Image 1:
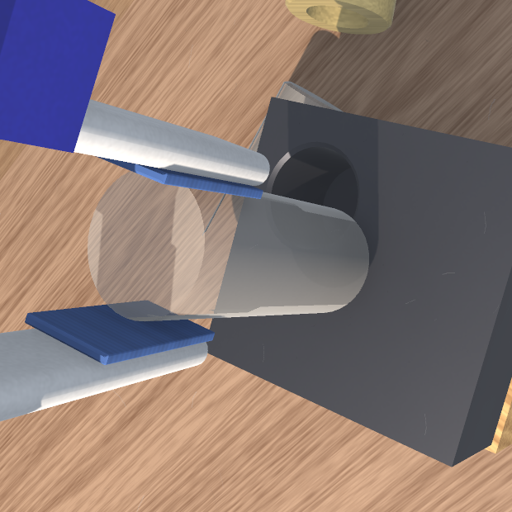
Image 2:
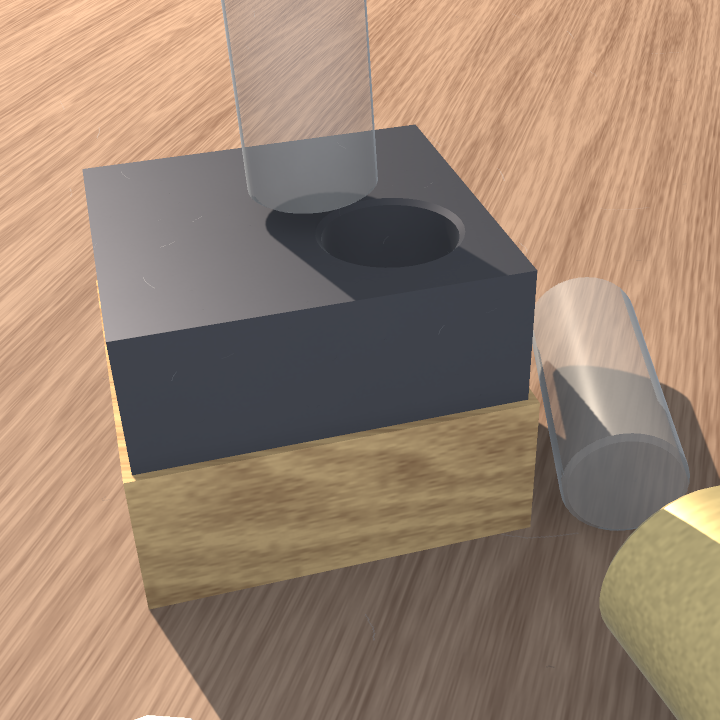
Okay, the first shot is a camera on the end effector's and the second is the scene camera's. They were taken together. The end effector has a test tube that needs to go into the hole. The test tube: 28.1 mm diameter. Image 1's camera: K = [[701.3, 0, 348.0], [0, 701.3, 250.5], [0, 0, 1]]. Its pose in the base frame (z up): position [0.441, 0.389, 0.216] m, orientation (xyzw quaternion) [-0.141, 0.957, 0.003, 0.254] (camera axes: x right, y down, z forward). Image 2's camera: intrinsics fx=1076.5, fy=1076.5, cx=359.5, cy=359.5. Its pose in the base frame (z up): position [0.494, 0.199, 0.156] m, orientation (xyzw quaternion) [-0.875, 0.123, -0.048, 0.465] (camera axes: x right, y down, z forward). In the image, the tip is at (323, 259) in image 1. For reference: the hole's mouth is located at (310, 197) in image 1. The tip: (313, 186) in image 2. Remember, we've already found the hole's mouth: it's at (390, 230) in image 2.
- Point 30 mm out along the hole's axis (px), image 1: (244, 180)
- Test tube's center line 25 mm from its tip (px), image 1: (271, 255)
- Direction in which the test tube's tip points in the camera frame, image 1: [0.46, 0.05, 0.89]
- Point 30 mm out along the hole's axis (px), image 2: (387, 92)
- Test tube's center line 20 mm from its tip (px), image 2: (304, 97)
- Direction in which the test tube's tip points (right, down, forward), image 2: [0.07, 0.82, 0.57]
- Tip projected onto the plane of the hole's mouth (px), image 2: (314, 209)
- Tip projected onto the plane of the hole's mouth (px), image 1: (333, 261)

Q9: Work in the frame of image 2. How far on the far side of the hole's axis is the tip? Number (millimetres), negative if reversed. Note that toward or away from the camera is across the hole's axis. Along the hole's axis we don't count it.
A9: +12

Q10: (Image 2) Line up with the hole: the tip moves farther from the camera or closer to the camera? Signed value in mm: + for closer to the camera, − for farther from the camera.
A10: +12

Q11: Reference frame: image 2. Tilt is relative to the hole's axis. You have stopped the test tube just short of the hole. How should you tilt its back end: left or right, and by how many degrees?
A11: Right, 2°

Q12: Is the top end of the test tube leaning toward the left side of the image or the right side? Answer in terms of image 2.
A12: Left side

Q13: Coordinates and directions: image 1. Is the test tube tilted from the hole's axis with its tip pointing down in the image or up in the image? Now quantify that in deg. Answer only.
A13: 0 deg

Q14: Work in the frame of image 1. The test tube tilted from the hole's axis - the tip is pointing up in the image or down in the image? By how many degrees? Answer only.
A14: 0 deg

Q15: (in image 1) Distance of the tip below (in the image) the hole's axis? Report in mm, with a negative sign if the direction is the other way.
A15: +16

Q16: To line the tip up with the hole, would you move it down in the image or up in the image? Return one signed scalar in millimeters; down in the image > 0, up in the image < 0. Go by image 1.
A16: -16
